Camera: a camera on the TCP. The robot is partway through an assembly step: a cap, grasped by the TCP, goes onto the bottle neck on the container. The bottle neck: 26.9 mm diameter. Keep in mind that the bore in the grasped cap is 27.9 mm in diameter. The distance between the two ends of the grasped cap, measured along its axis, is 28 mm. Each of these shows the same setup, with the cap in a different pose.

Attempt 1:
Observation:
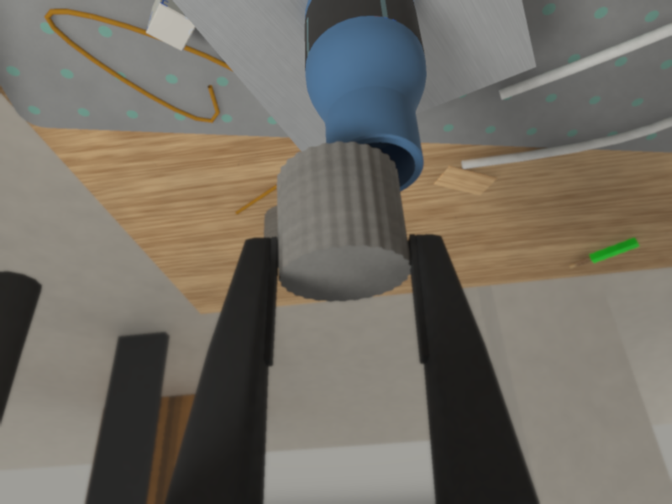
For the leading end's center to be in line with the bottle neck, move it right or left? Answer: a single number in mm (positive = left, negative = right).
-11
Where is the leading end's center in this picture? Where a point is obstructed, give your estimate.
(337, 180)
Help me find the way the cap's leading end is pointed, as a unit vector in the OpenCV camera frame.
[-0.07, -0.89, 0.46]

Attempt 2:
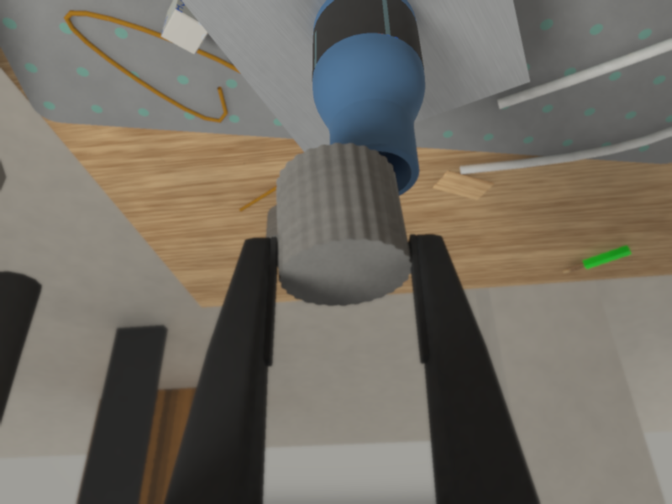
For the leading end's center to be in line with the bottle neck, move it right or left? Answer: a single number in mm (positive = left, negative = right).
-11
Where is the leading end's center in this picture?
(336, 185)
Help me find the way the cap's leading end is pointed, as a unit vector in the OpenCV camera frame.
[-0.08, -0.84, 0.53]

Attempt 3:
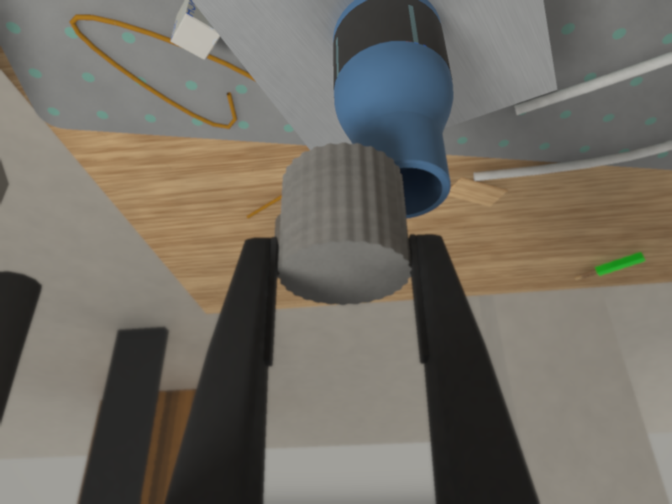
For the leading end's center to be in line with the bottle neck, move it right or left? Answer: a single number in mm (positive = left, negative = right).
-17
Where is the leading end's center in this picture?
(342, 184)
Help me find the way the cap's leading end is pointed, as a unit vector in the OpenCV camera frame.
[-0.01, -0.85, 0.52]

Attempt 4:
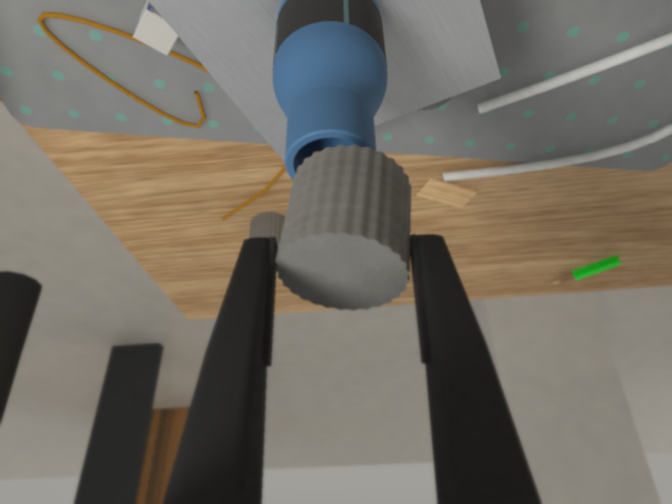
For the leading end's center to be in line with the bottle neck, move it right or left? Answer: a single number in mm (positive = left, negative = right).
6
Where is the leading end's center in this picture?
(351, 190)
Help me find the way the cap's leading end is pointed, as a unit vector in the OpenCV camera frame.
[0.11, -0.79, 0.60]
